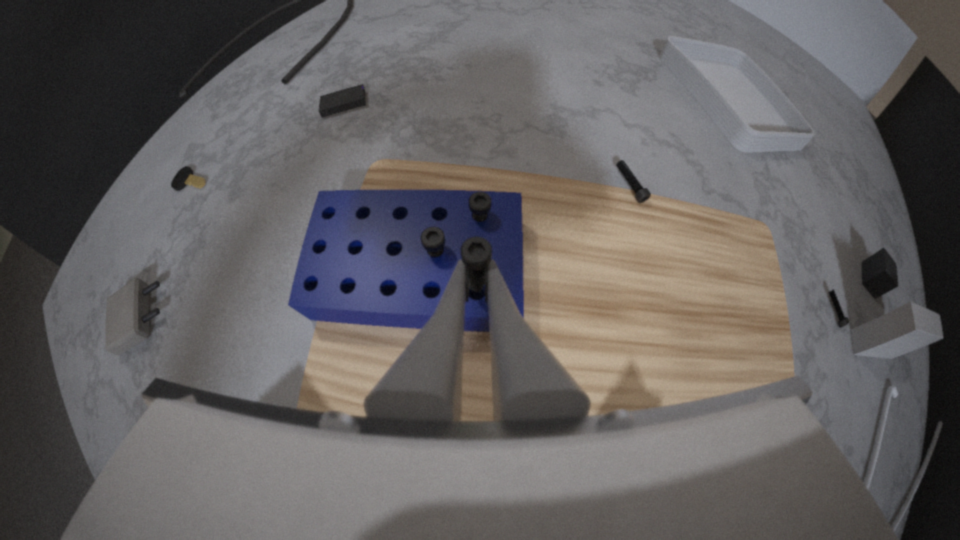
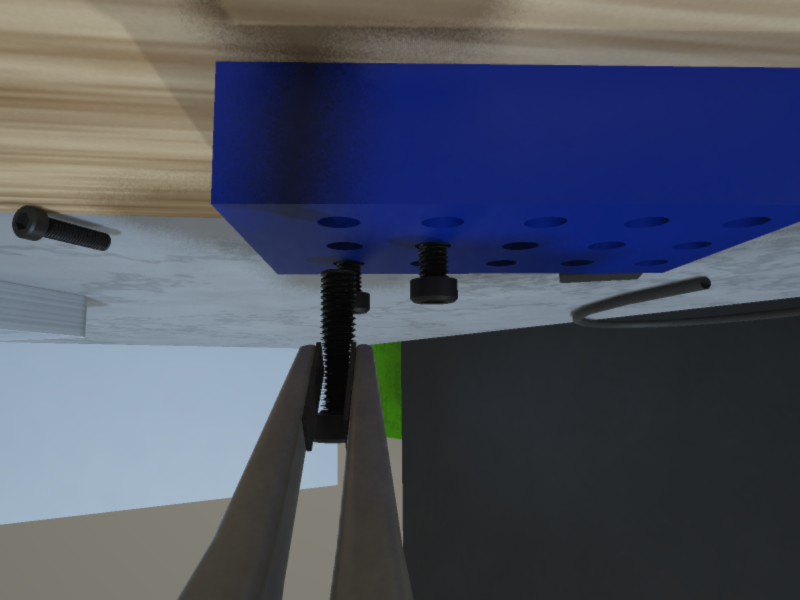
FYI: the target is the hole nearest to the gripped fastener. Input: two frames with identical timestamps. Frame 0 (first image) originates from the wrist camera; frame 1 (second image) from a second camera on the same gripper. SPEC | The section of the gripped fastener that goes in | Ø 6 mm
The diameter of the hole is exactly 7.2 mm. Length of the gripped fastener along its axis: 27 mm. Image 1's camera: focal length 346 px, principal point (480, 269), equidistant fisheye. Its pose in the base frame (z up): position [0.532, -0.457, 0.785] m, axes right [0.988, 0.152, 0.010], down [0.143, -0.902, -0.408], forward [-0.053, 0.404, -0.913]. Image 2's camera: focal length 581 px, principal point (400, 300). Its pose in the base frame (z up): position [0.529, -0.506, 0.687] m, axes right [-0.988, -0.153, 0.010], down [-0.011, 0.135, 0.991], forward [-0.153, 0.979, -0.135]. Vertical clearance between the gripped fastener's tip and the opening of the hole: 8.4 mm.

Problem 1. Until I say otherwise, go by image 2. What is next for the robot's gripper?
It's lined up and straight, so slide it straight in.
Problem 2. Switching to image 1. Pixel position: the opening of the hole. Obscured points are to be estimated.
(476, 291)
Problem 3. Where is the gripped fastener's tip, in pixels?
(476, 283)
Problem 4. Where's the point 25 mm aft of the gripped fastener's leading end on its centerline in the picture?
(476, 252)
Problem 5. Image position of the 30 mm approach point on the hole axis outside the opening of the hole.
(476, 257)
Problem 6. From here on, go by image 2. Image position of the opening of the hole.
(338, 222)
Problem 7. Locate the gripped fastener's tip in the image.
(338, 271)
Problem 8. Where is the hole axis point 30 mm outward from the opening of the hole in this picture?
(338, 405)
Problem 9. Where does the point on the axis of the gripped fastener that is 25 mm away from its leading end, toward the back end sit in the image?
(337, 427)
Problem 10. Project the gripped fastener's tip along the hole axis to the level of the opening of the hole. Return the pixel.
(338, 222)
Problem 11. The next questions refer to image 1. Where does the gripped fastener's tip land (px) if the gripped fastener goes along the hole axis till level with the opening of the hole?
(476, 292)
